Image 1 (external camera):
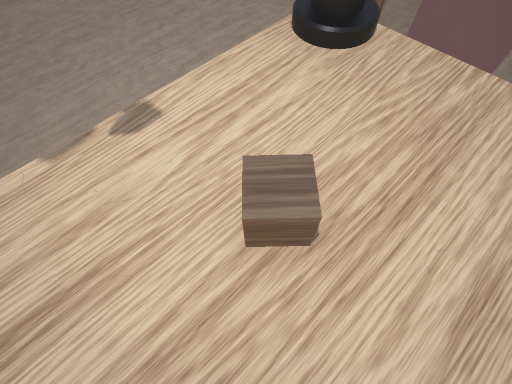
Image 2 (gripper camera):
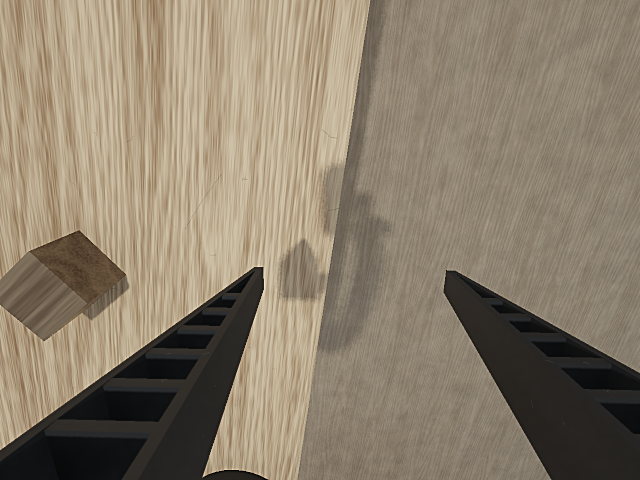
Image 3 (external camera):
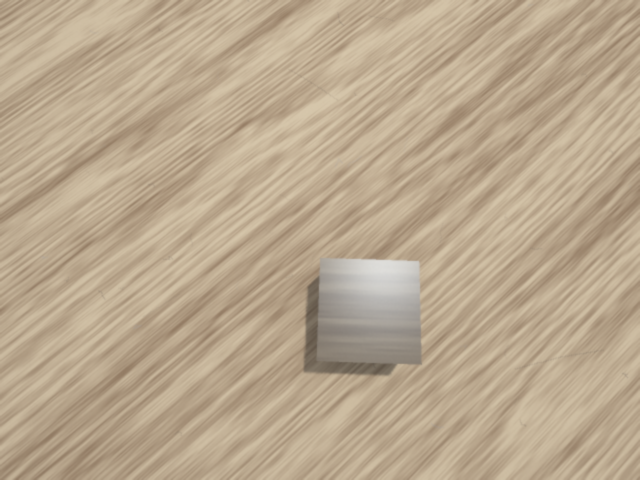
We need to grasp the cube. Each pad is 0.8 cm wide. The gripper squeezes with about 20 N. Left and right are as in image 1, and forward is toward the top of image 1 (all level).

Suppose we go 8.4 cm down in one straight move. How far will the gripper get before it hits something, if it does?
All the way
